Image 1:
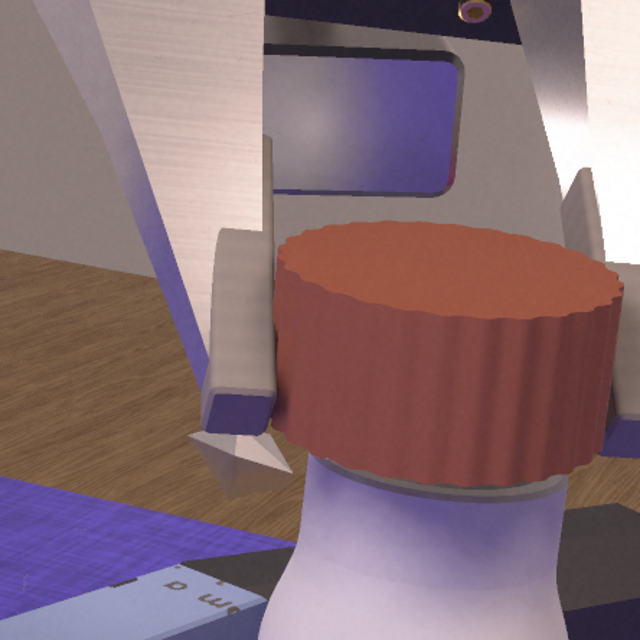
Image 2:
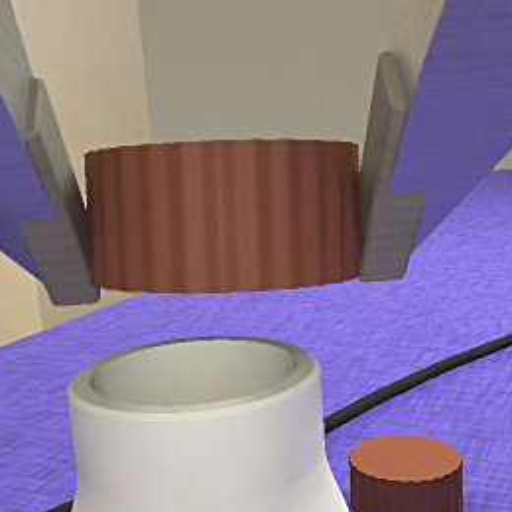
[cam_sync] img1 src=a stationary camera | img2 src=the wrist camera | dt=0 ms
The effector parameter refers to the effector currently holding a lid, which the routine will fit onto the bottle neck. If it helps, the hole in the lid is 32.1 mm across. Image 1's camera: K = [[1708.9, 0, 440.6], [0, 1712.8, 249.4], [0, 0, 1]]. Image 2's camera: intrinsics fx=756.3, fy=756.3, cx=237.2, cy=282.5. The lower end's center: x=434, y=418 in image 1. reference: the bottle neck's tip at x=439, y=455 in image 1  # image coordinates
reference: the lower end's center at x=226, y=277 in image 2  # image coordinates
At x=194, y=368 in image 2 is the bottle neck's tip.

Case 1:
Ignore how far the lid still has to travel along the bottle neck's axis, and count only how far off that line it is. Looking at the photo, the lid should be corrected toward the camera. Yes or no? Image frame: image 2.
Yes
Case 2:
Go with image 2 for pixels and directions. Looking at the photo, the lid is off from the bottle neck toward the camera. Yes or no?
No
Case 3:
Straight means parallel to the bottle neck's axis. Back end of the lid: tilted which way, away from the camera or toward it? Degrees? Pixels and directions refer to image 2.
Away from the camera, 5°
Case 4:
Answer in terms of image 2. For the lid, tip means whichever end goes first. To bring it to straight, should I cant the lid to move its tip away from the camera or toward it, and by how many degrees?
Tip away from the camera, 5°
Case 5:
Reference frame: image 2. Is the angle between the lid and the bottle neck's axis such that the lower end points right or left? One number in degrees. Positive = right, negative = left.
-3
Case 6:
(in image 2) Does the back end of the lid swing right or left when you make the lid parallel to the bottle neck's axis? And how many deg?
3 deg left
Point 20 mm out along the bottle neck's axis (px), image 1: x=460, y=291
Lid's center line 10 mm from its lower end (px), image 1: x=443, y=331
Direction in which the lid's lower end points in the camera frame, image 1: [-0.10, 0.96, 0.25]
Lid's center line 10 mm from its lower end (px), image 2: x=223, y=205
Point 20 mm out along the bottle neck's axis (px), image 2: x=179, y=206
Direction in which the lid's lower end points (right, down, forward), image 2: [0.03, 0.99, 0.11]
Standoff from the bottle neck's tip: 8.4 mm
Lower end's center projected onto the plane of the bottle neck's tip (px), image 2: x=230, y=335
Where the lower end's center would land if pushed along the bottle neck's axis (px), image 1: x=425, y=492
